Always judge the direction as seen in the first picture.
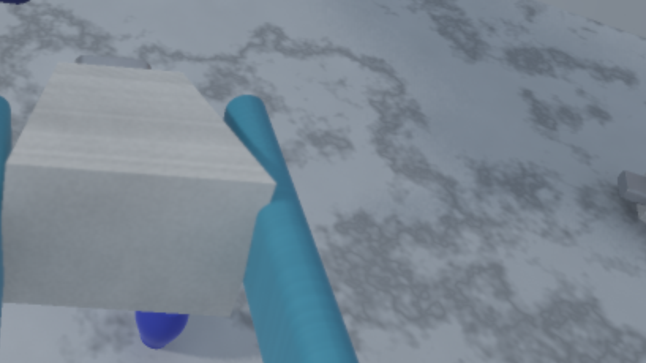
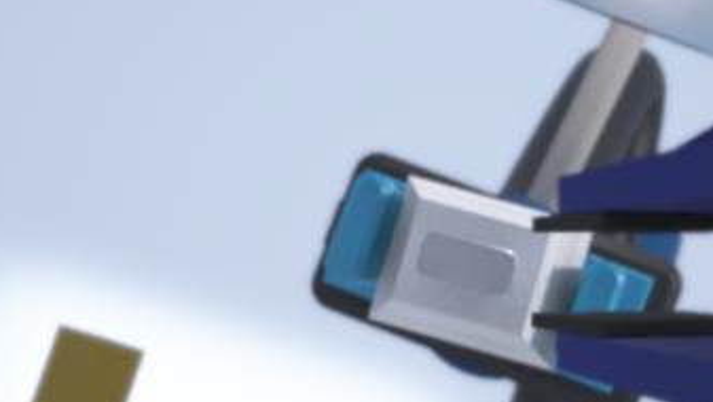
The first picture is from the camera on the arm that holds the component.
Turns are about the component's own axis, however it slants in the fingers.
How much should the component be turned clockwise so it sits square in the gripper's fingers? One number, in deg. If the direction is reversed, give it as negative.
-5.4

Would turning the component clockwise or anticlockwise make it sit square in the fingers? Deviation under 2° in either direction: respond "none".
Anticlockwise
